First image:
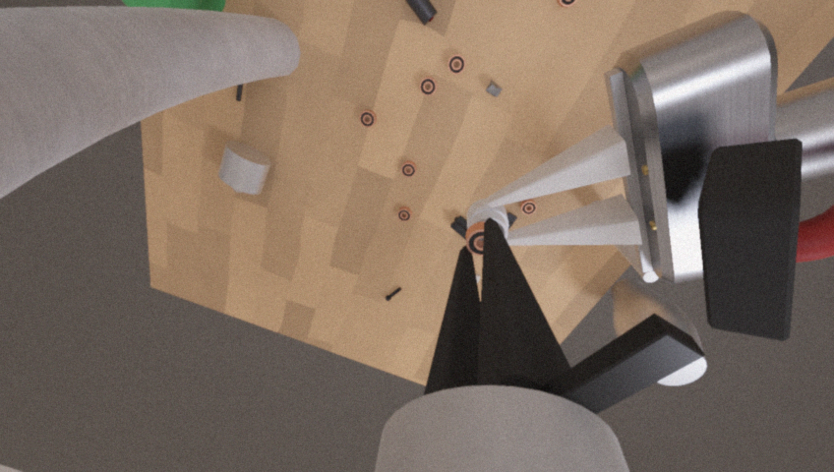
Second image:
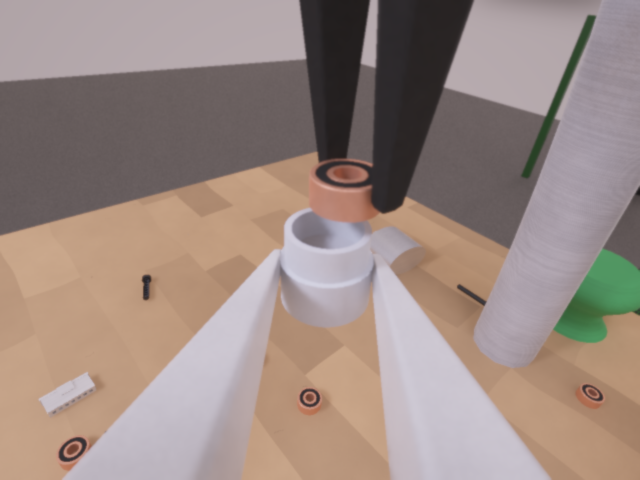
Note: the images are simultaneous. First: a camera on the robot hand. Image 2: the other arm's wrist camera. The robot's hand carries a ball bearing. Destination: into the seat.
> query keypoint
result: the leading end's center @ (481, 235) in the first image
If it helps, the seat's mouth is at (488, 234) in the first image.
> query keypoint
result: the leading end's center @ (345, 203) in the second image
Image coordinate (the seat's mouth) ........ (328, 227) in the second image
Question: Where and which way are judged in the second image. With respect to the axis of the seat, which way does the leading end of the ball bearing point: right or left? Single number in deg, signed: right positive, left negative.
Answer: 0
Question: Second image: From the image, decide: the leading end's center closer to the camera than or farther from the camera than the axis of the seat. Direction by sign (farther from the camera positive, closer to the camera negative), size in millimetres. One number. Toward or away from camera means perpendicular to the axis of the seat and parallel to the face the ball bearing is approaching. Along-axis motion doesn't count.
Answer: +3
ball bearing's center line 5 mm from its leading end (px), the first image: (482, 239)
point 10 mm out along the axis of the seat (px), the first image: (490, 243)
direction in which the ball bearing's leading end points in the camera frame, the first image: [0.11, -0.53, 0.84]
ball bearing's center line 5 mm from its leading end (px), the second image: (346, 186)
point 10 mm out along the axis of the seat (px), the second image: (329, 194)
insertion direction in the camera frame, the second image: [-0.03, 0.83, 0.56]
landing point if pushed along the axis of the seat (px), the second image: (344, 221)
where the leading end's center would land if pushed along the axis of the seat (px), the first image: (481, 230)
